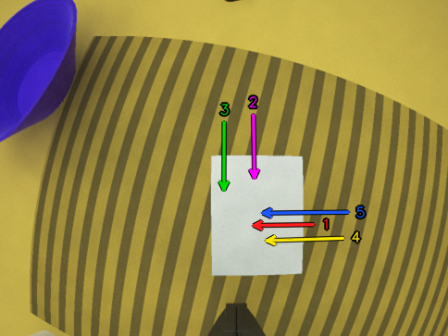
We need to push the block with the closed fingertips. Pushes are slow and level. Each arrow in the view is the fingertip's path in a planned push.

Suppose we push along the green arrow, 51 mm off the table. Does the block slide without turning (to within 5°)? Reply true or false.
false
